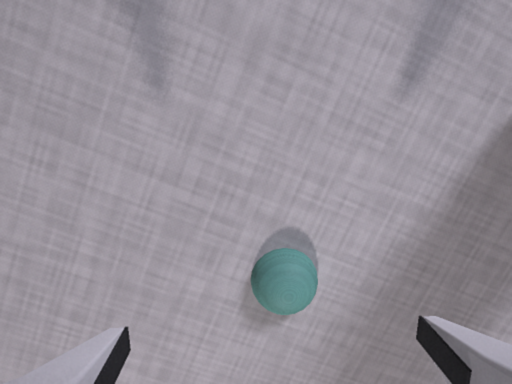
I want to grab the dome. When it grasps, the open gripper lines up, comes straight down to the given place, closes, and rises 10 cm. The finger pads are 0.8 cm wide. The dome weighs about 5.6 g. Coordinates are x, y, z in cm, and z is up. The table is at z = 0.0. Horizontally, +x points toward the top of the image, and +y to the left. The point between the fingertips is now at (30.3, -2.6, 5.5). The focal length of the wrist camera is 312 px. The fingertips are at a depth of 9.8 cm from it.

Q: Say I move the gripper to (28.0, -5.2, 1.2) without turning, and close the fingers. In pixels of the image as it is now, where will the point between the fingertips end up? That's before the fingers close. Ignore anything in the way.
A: (320, 312)

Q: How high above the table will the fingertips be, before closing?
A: 1.2 cm

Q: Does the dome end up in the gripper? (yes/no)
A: no

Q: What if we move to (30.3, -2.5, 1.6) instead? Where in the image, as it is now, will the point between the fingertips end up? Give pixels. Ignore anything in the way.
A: (265, 273)

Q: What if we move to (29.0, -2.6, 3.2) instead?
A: (271, 323)

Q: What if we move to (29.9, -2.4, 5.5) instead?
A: (269, 342)

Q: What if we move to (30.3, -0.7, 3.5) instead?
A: (220, 299)

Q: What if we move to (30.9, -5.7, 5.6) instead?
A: (377, 314)

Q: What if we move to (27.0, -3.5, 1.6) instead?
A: (285, 337)

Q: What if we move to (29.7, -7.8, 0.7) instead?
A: (374, 273)
